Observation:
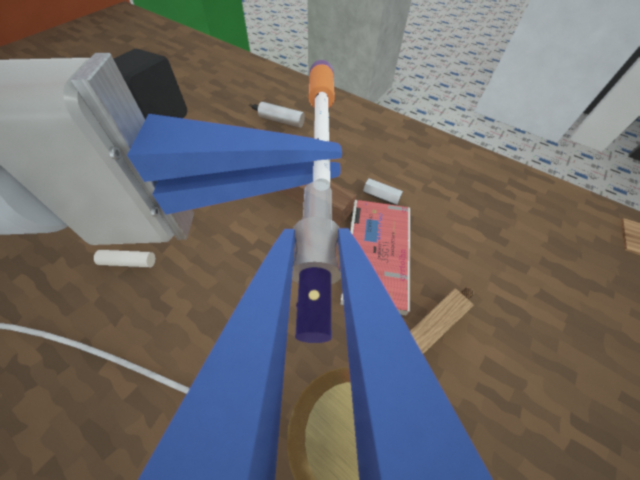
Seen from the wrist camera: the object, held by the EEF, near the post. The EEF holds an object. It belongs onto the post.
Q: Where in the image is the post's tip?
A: (321, 184)
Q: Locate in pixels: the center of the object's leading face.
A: (317, 190)
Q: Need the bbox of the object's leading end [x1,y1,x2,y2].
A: [304, 180, 331, 199]
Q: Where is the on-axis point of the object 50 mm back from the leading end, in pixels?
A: (314, 301)
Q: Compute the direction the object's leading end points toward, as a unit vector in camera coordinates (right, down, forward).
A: [0.02, -0.82, 0.57]
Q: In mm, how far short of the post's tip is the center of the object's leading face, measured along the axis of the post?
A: 4.1 mm
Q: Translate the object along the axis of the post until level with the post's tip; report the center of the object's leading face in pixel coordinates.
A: (317, 183)
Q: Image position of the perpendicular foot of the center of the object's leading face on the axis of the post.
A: (321, 191)
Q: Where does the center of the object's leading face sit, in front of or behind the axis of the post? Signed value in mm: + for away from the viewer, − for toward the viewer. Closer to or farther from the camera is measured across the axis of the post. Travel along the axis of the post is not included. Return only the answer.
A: -0.3
